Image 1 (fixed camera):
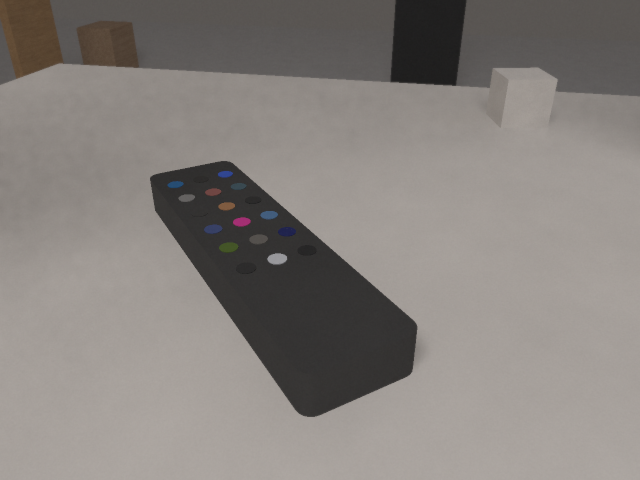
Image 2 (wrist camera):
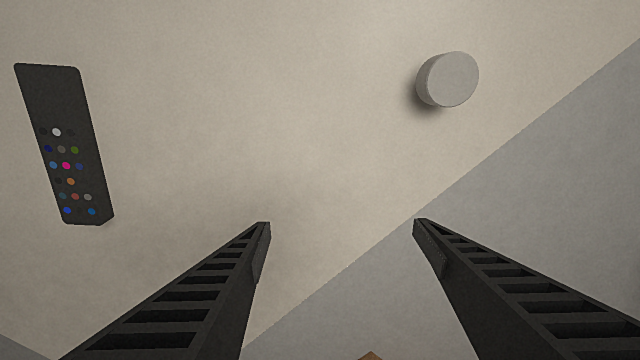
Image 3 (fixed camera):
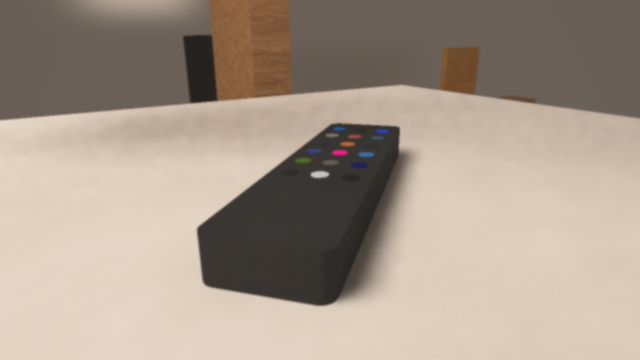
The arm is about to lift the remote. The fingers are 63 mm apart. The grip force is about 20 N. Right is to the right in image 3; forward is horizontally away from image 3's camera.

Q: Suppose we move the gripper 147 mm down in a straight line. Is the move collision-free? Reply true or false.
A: true
